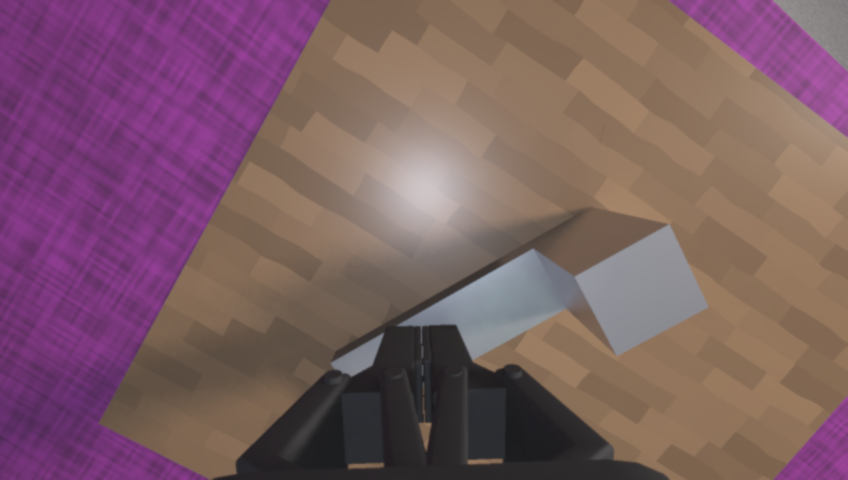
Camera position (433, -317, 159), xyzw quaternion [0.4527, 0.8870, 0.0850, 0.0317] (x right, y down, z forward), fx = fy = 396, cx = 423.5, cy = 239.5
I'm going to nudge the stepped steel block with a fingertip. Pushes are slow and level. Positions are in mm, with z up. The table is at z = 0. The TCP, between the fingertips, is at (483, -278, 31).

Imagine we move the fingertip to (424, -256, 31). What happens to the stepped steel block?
It slides, and turns clockwise by about 15° (seen from above).

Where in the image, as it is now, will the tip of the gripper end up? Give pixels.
(580, 252)

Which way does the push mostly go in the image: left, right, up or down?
right

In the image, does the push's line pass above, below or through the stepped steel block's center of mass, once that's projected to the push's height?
Above it
